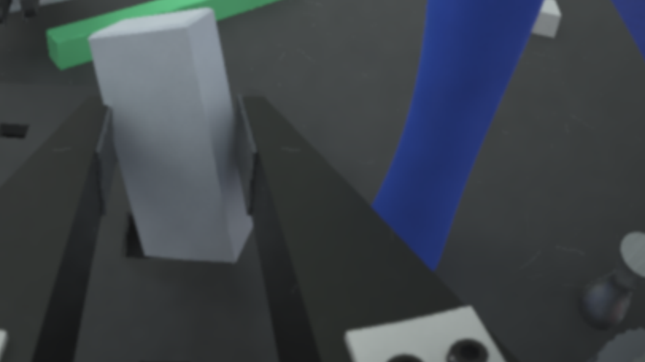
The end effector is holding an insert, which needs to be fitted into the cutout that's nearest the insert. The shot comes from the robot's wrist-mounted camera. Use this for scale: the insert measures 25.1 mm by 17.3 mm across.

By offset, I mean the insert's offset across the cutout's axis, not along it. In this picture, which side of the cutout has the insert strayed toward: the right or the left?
It has strayed toward the right.

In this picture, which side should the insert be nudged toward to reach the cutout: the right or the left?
It should be nudged toward the left.

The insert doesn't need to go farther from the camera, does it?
Yes, it does.

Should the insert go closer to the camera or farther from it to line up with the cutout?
Farther

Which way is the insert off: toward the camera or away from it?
Toward the camera, 13 mm.

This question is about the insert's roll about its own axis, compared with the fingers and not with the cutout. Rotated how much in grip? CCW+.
-23°

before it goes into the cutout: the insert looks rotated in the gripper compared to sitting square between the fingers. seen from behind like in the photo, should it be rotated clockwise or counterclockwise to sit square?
counterclockwise

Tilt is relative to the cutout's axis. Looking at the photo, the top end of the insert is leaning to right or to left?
left

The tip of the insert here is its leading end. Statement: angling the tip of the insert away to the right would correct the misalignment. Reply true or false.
false

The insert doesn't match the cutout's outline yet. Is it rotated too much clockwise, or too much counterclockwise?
It's rotated too much clockwise.

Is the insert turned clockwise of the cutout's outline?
Yes.

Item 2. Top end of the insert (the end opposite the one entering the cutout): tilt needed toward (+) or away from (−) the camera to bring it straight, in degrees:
18°

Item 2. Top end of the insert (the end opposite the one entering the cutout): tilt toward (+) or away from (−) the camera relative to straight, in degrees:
-18°
